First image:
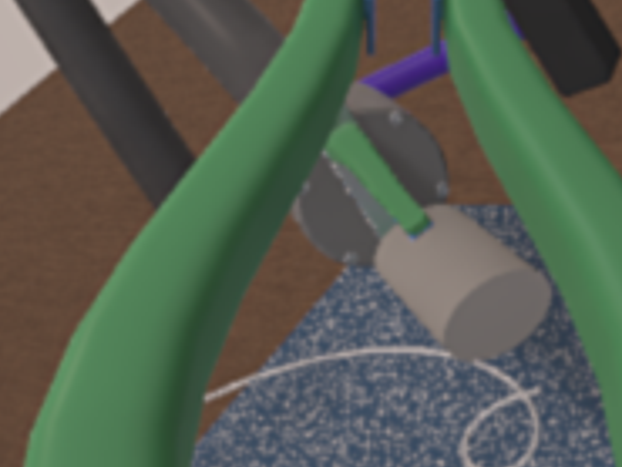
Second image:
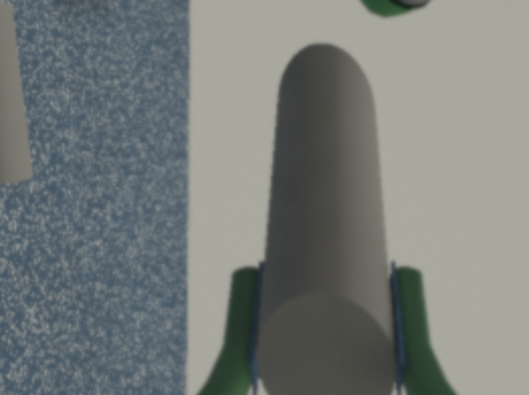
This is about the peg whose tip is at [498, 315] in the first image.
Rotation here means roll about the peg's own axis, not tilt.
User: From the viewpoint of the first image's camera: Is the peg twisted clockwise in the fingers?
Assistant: Yes
